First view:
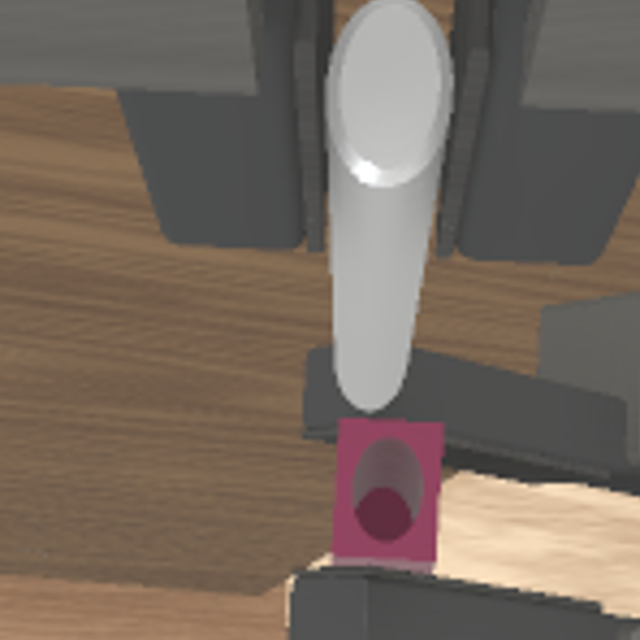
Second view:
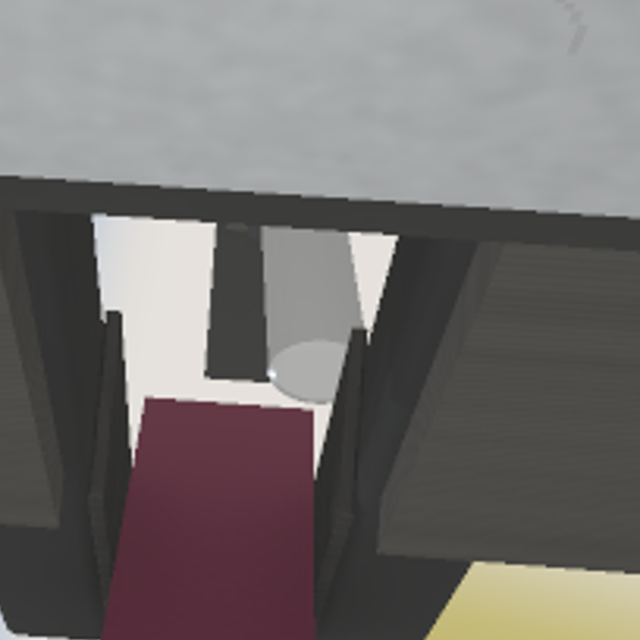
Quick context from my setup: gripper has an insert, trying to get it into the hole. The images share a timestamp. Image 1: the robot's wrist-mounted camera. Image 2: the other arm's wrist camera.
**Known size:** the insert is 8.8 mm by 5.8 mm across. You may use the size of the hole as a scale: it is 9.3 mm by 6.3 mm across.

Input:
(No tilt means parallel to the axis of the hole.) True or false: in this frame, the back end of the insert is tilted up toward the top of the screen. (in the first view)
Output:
False

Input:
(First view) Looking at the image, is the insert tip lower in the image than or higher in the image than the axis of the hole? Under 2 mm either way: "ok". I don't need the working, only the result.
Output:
higher
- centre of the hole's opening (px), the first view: [387, 489]
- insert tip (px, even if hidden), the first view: [371, 356]
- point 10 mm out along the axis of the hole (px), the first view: [389, 473]
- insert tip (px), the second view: [320, 375]
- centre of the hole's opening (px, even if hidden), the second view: [223, 460]
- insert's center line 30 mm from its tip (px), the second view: [306, 249]
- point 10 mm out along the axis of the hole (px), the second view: [228, 403]
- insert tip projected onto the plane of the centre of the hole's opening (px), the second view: [322, 493]
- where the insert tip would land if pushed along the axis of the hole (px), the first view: [368, 403]

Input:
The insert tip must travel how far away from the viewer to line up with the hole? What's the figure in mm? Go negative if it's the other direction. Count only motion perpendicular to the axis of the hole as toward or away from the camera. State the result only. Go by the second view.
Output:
-2.6
